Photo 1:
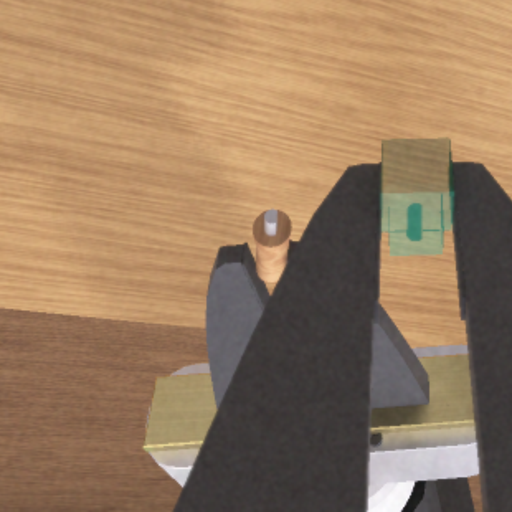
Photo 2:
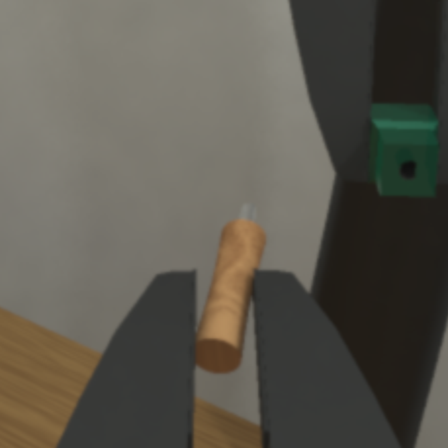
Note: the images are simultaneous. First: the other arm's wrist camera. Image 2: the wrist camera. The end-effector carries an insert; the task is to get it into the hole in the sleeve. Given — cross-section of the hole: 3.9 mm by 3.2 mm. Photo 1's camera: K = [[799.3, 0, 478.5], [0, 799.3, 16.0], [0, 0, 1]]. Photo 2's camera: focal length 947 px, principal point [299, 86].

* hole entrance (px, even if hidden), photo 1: [415, 233]
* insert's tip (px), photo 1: [272, 216]
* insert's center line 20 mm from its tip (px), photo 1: [272, 243]
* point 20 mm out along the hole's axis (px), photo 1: [414, 285]
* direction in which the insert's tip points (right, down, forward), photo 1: [0.21, -0.55, -0.81]
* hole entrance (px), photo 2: [409, 170]
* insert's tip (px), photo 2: [250, 209]
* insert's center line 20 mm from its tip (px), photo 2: [233, 280]
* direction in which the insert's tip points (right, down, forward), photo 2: [0.12, -0.56, 0.82]
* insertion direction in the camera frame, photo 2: [-0.02, -0.28, 0.96]
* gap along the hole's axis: 3.3 mm
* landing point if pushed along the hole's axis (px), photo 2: [250, 203]
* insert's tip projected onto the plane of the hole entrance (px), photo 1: [270, 207]
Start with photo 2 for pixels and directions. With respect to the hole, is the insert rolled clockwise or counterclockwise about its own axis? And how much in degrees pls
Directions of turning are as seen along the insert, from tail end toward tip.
Hard to tell from this view: somewhere between 12 degrees clockwise and 17 degrees counterclockwise. I'd look again from closer, or from another side.
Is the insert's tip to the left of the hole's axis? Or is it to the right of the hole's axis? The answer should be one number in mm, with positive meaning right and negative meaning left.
-33.6
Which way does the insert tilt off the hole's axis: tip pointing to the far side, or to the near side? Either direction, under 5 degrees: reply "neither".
near side
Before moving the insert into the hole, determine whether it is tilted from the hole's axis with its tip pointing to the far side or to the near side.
near side
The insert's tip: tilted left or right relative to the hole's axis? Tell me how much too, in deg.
right, 10 degrees
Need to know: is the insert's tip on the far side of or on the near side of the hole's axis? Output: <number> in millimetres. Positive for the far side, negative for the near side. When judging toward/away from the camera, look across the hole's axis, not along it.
2.2
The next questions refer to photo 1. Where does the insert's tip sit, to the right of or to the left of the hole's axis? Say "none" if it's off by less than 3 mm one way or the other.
left
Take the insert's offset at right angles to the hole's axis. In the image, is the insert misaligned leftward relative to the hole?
Yes
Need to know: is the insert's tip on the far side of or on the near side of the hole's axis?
far side
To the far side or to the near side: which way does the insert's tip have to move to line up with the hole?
near side
